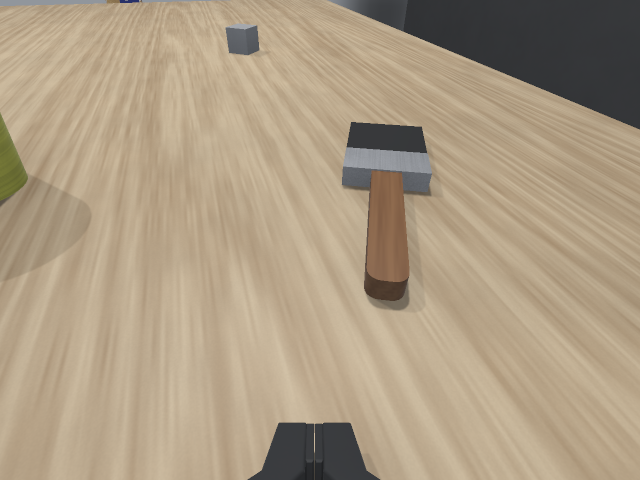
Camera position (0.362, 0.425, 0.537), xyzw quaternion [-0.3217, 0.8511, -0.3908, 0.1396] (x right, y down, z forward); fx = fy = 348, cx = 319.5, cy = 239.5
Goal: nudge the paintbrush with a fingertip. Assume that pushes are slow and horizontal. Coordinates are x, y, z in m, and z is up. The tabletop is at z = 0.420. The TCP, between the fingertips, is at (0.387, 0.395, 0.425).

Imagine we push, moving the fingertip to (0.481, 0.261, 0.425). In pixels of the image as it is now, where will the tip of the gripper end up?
(344, 167)

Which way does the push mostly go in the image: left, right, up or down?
up

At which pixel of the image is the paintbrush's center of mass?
(385, 173)

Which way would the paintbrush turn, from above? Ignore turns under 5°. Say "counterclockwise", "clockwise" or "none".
clockwise

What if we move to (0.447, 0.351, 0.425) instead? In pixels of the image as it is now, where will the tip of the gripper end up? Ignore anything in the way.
(281, 265)

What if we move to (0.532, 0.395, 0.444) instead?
(81, 198)
